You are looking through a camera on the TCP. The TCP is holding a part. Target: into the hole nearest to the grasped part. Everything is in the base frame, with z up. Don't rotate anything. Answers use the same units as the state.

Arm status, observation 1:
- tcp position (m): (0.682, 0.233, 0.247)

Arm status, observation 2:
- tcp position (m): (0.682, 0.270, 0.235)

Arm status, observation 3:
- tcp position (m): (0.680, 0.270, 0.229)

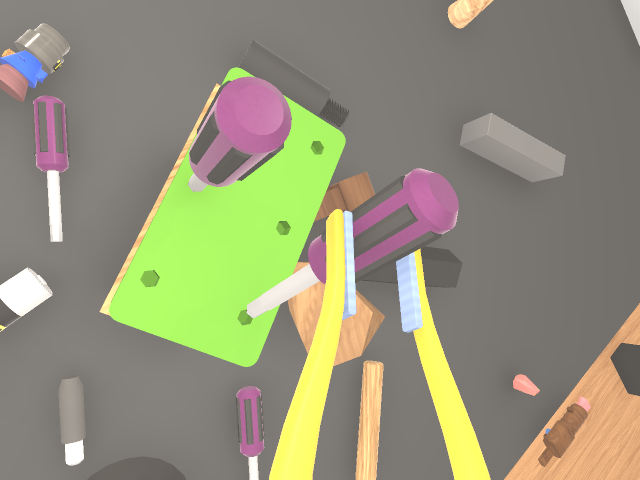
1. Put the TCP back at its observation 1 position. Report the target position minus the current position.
(0.002, -0.037, 0.018)
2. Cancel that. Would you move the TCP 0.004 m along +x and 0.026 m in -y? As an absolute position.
(0.684, 0.244, 0.229)
